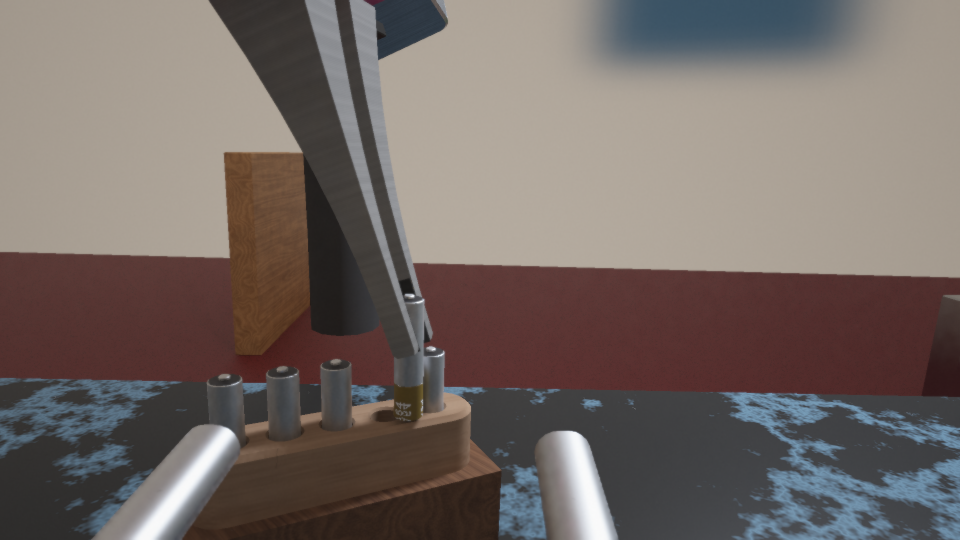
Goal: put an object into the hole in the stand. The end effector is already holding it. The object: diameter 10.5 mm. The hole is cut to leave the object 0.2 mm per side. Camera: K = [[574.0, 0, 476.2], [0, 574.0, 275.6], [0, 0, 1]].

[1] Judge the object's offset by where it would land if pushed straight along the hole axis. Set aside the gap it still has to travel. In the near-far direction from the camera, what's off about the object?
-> It's too near the camera.
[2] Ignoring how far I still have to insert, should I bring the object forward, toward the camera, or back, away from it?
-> I should bring it back.
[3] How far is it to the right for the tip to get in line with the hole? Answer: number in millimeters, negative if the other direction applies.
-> -8.4
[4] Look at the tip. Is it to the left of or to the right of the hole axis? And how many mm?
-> 8.4 mm right
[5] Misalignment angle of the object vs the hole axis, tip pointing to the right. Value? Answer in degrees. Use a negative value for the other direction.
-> 0
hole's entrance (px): (385,414)
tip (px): (408,415)
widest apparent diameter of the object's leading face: 28 px
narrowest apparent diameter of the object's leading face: 12 px
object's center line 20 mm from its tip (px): (408,363)
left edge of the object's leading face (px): (394,415)
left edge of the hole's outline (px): (370,414)
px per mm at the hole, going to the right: 2.7
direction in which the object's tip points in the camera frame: [-0.03, 0.98, 0.21]
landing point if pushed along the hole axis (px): (408,419)
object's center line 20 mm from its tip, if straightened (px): (408,363)
